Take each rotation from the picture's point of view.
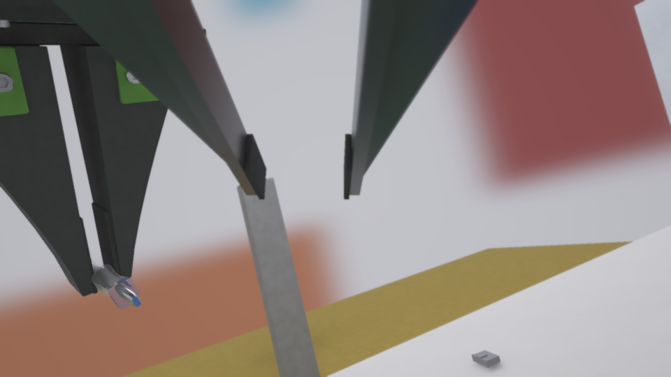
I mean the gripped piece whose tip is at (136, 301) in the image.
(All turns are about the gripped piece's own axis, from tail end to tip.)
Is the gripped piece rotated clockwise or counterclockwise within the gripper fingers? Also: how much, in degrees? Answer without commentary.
18° counterclockwise
